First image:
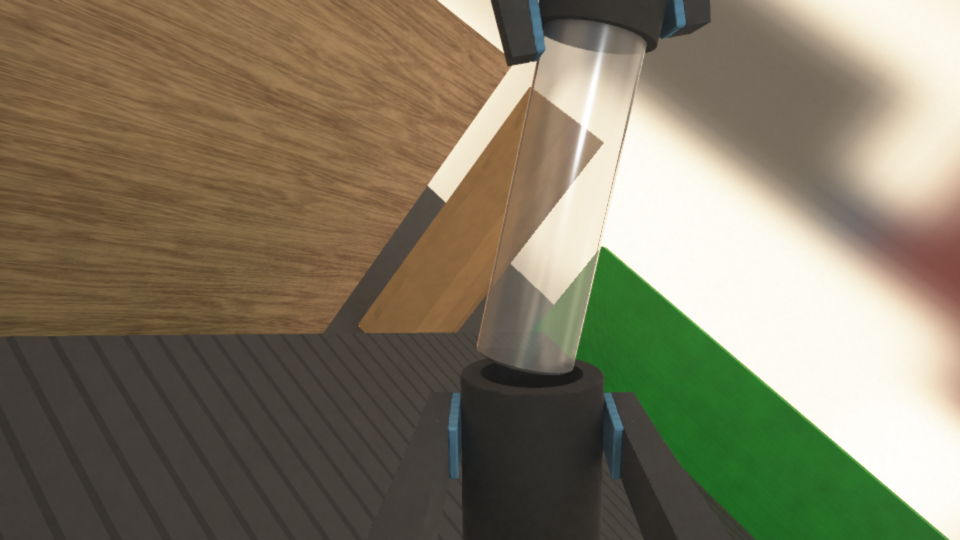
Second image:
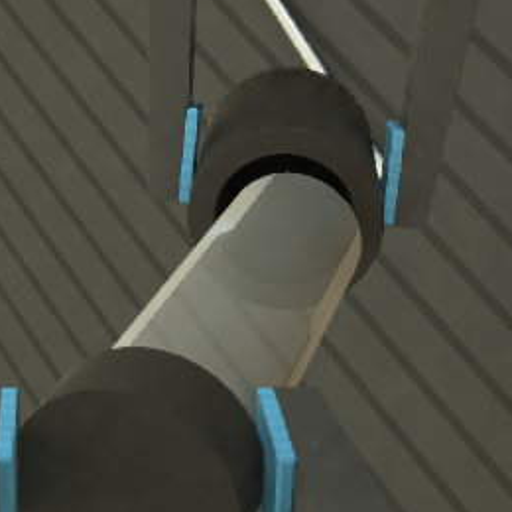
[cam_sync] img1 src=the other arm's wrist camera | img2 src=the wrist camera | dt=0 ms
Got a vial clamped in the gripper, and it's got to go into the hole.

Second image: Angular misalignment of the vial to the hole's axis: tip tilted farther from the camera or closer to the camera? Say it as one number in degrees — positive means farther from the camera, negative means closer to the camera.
-0.6
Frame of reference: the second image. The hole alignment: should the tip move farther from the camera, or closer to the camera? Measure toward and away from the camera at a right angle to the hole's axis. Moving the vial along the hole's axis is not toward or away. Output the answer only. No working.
Closer
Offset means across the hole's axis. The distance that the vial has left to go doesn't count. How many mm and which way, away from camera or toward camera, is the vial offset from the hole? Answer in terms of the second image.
2.2 mm away from the camera.
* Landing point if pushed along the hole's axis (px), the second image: (293, 231)
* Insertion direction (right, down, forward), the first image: [0.01, 0.99, 0.13]
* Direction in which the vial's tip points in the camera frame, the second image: [0.39, -0.28, 0.88]
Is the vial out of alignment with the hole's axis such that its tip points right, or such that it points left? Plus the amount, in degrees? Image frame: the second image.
Right, 12.2 degrees
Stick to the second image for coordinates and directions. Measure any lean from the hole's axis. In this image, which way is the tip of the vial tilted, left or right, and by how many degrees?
Right, 12.2 degrees
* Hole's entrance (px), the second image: (284, 220)
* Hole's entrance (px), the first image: (531, 372)
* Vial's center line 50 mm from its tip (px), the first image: (563, 180)
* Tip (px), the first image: (523, 360)
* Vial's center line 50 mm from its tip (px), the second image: (225, 340)
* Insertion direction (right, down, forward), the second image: [0.19, -0.28, 0.94]
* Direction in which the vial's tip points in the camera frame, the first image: [-0.20, 0.97, 0.11]
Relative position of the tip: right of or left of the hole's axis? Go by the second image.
Right
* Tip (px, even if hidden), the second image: (293, 236)
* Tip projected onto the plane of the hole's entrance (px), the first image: (523, 370)
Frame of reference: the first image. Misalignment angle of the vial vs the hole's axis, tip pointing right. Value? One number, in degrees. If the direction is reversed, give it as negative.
-12.0
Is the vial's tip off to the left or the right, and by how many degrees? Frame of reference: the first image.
The left, 12.0°
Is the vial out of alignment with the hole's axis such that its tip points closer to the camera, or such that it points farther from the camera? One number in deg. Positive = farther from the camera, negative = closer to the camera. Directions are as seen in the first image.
-2.0
